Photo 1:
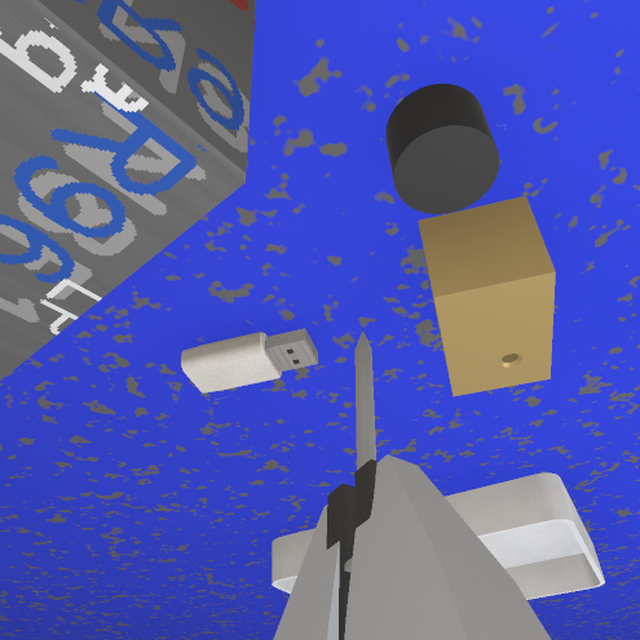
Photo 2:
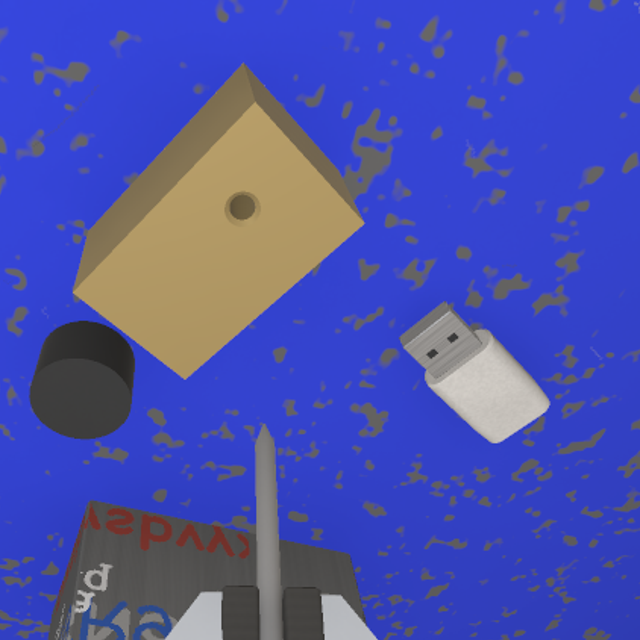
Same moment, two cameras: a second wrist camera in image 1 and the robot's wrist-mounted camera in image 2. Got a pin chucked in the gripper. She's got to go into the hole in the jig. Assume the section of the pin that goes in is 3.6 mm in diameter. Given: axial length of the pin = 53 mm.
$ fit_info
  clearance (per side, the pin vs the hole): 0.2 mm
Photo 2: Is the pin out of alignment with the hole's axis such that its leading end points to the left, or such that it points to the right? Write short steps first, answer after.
Leading end at (264, 424)
30 mm back along its center line: (268, 559)
If it were straight, that would be at (281, 545)
The difference has a component of 15.5 px to the left
At about 6.45 px/mm, that's 15.5 / 6.45 = 2.4 mm
Its back end leans asin(2.4 / 30) = 5° that way, so its leading end points to the right
Final answer: Right
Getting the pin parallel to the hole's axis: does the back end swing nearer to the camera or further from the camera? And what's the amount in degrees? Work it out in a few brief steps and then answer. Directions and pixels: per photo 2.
If it were straight, the pin would be seen about 39° from end-on
It's seen about 45° from end-on
Its back end leans 45 - 39 = 6° further from the camera, so its leading end points nearer to the camera
Final answer: Nearer, 6 degrees
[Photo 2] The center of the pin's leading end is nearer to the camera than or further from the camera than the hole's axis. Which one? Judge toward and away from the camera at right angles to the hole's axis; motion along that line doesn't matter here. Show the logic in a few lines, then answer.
Photo 2: leading end at (264, 424), hole at (242, 209)
Photo 1: leading end at (362, 332), hole at (510, 360)
Let g be the gap along the axis, d the offset away from photo 2's camera, and s the offset to the right in photo 2
s ≈ -1.9 mm
In photo 2 it looks 38.4 mm out along the axis: 0.37 g + 0.93 d + 0.02 s = 38.4
In photo 1 it looks -13.9 mm out along the axis: 0.83 g - 0.38 d + 0.4 s = -13.9
Solving: g = 2.6 mm, d = 40.3 mm
Final answer: Further
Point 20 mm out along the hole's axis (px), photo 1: (531, 432)
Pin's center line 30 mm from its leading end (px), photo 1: (366, 447)
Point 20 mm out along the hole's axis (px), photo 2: (252, 268)
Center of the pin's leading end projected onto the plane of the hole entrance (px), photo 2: (263, 416)
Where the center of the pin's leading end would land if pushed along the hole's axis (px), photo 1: (361, 324)
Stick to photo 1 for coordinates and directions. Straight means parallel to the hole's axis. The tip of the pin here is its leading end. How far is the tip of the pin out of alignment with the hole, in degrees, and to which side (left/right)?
2 degrees, right
